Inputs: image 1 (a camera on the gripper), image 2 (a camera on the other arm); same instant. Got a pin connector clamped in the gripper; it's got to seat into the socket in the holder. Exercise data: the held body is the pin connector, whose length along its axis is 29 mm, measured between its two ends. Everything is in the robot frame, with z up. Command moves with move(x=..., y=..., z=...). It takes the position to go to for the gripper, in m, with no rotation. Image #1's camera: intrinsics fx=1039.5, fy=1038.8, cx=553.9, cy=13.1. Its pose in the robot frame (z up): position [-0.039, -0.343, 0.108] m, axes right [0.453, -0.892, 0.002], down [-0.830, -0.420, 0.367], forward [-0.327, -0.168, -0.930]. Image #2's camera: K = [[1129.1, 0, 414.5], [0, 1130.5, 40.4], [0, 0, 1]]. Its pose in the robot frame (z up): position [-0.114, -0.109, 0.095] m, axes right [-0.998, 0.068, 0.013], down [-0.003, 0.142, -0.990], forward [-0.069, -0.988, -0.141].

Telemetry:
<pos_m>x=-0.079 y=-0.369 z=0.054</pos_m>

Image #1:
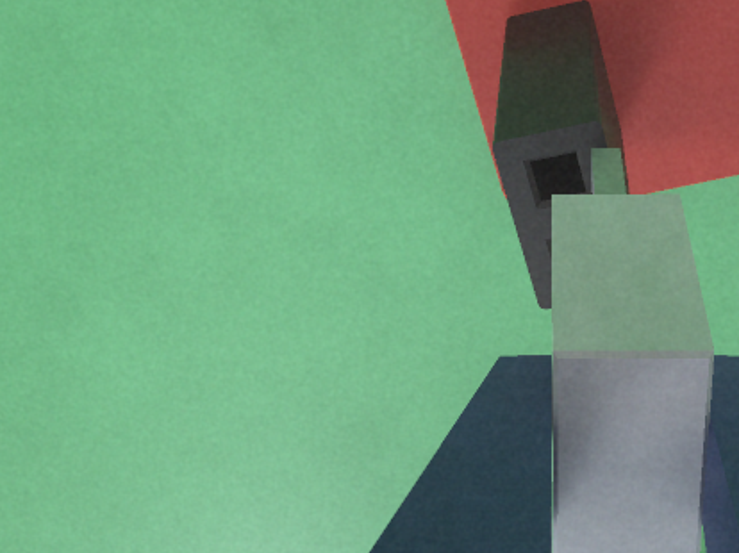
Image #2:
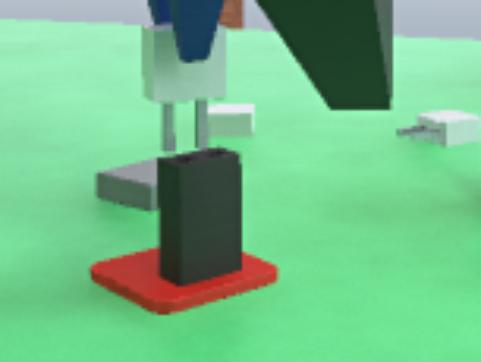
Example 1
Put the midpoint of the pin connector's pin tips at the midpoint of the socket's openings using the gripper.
move(x=-0.082, y=-0.367, z=0.053)
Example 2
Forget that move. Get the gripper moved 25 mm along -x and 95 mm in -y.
move(x=-0.104, y=-0.464, z=0.054)
